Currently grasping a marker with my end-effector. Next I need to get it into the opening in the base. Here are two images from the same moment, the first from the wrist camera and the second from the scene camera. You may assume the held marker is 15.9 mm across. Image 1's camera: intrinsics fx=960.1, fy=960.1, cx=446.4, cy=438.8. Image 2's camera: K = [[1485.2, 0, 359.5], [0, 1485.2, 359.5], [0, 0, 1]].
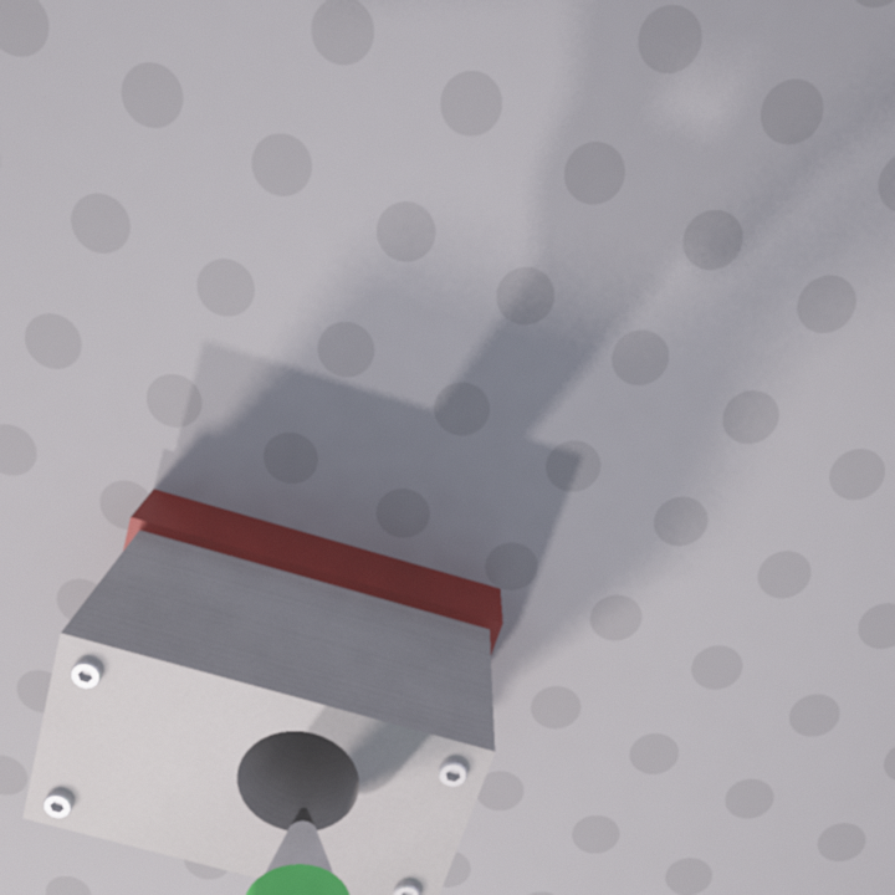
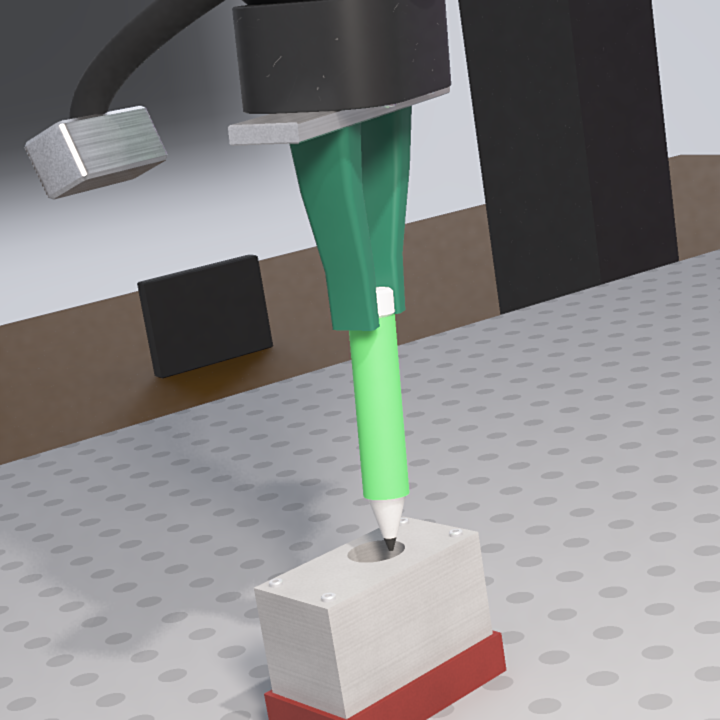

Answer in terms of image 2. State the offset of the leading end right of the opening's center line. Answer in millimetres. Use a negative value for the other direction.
+5.2
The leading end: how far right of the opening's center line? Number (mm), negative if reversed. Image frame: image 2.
+5.2
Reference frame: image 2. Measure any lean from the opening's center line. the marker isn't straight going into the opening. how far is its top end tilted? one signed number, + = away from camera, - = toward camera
+5°
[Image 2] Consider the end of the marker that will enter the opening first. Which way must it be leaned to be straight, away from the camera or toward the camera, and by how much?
Away from the camera, 5°
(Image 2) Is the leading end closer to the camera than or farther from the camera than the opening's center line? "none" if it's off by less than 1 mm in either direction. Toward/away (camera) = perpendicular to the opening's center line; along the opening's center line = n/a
Closer
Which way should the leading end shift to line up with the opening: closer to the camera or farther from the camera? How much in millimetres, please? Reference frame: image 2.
2.4 mm farther
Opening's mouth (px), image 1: [298, 782]
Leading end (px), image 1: [303, 811]
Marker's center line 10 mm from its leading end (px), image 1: [300, 855]
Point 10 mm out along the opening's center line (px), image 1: [287, 825]
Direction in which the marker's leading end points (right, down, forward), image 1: [-0.09, -0.34, 0.94]
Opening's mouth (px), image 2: [376, 551]
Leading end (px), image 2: [391, 550]
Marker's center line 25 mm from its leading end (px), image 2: [385, 480]
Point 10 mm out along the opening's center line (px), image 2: [371, 524]
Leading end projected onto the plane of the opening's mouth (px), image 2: [391, 551]
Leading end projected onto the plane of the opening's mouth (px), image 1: [304, 810]
